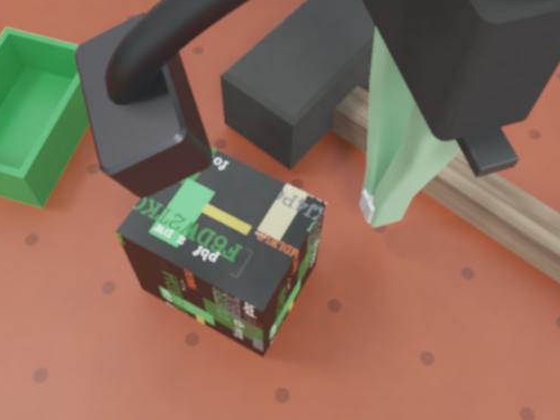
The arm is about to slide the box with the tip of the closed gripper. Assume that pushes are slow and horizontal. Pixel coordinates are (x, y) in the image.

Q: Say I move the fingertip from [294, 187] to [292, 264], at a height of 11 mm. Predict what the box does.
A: It slides, and turns clockwise by about 30° (seen from above).
